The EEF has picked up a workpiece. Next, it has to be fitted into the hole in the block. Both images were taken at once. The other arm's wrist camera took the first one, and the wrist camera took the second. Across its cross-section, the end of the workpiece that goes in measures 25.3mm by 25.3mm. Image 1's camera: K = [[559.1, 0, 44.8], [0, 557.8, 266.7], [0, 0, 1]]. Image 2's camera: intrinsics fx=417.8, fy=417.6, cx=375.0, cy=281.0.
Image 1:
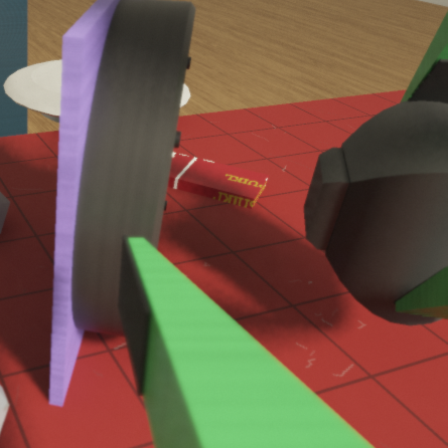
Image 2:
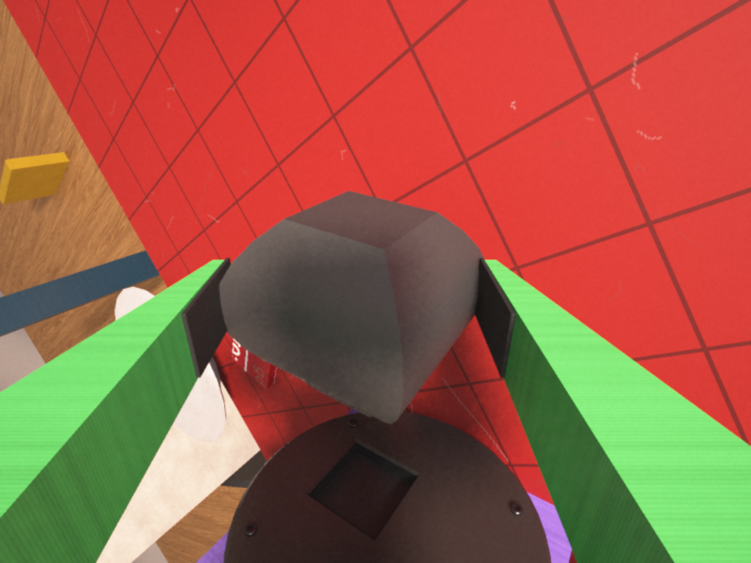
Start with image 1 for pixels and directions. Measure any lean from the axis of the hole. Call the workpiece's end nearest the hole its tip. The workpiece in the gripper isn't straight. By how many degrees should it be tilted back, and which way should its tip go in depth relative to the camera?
4°, tip toward the camera
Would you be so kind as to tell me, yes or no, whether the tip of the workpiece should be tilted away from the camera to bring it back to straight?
No
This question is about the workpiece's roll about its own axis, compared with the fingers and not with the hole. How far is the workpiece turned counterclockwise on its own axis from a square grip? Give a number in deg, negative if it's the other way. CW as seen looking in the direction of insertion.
-32
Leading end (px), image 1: (312, 196)
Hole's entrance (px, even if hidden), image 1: (167, 180)
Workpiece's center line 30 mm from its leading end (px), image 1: (412, 208)
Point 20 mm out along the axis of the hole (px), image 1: (226, 188)
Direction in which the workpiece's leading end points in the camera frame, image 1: [-0.95, -0.17, 0.26]
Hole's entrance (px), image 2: (363, 482)
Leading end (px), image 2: (359, 381)
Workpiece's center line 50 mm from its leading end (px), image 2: (363, 234)
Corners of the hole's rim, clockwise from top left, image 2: (355, 440), (416, 474), (373, 536), (308, 492)
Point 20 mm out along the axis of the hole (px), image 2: (363, 443)
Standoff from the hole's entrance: 48 mm
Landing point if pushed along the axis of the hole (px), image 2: (361, 484)
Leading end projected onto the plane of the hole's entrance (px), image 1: (168, 178)
